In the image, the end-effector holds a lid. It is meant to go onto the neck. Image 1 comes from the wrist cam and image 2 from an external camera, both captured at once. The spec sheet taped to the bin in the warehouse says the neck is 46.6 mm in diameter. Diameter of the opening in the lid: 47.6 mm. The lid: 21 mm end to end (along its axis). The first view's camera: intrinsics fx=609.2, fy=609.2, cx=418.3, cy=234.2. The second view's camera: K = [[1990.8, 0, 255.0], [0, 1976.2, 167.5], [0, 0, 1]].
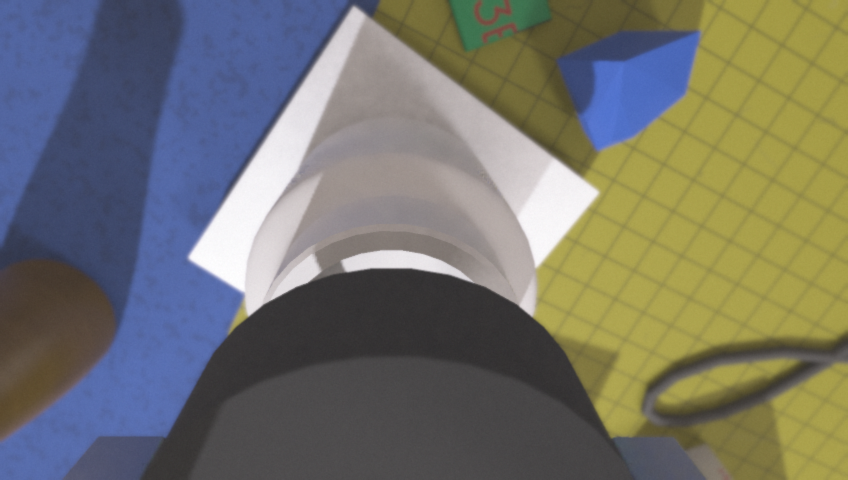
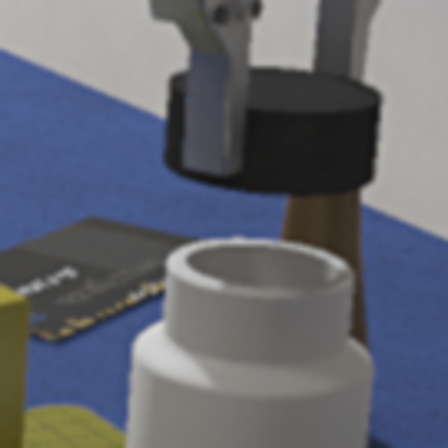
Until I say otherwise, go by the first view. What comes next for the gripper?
It's lined up and straight, so slide it straight on.
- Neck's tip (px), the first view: (391, 356)
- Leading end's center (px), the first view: (390, 453)
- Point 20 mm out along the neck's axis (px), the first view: (390, 429)
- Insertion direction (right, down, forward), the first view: [-0.04, -0.32, 0.95]
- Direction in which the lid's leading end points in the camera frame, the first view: [-0.04, -0.32, 0.95]
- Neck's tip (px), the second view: (261, 265)
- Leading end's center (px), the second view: (269, 168)
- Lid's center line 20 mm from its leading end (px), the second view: (275, 89)
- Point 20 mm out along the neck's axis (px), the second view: (267, 188)
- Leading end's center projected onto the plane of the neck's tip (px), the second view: (261, 265)
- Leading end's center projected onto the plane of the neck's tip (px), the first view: (391, 356)
